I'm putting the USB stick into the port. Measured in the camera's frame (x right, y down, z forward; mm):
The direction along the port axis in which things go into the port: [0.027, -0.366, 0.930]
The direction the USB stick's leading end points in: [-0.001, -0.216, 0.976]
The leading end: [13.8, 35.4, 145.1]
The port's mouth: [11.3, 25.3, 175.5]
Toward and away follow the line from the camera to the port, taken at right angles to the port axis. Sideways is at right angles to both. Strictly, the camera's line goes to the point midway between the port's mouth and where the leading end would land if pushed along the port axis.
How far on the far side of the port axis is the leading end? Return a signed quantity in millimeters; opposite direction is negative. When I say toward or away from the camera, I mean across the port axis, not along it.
-1
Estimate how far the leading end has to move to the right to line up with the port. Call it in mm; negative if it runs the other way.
-4
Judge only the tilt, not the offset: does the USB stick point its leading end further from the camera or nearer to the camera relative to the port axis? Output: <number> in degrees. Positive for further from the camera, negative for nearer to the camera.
+9
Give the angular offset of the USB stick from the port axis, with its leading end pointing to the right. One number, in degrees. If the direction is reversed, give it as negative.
-2
